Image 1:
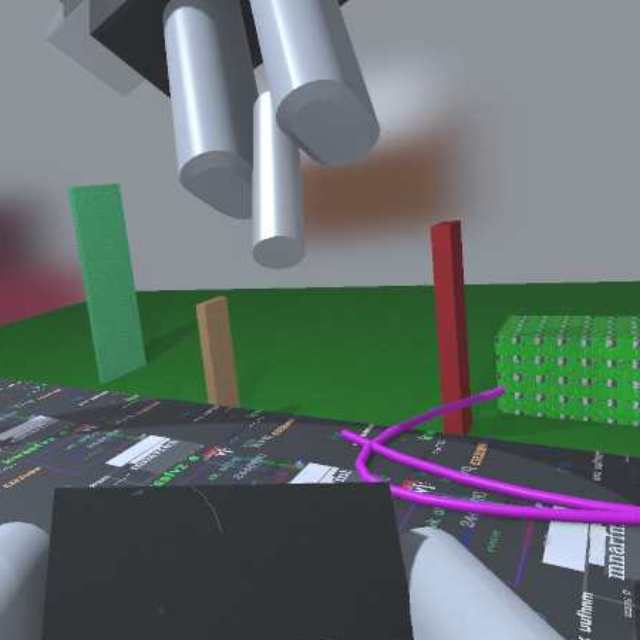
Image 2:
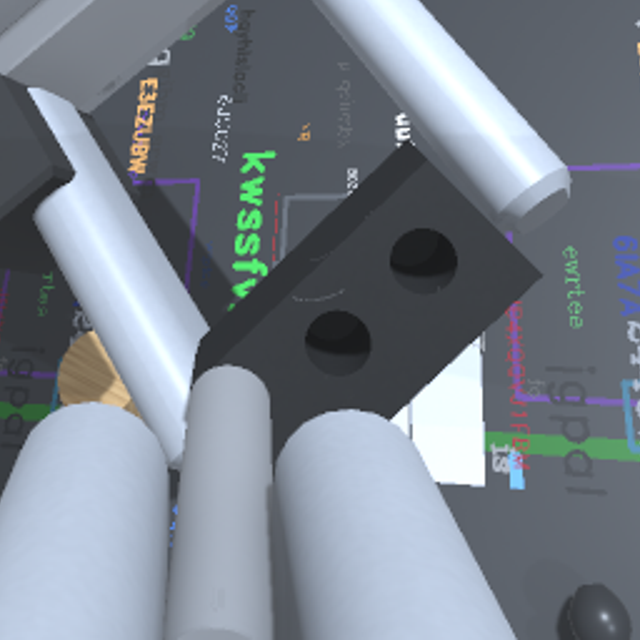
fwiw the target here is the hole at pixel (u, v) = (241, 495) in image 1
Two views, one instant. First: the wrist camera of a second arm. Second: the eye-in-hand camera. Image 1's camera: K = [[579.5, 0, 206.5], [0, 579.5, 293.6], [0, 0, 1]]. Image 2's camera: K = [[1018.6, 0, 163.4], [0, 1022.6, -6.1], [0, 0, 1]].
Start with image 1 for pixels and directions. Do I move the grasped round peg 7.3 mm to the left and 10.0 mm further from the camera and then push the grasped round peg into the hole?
No. Swing the grasped round peg's back end 4.3° to the left and 6.8° nearer to the camera, pivoting on its tip. Then make that move, and guide it straight in.
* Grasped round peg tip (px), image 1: (278, 253)
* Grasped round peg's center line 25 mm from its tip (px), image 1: (275, 127)
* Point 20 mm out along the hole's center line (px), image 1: (232, 347)
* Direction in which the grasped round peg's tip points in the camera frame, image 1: [-0.05, 0.82, -0.57]
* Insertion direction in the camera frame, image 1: [0.04, 0.88, -0.47]
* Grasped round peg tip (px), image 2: (229, 403)
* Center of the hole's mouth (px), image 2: (338, 343)
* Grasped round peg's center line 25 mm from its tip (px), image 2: (219, 622)
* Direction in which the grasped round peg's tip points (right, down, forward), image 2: [0.09, -0.15, 0.99]
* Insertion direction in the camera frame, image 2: [0.09, -0.01, 1.00]
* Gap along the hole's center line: 28.6 mm
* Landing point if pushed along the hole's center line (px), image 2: (235, 301)
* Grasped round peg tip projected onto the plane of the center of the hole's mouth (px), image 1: (303, 476)
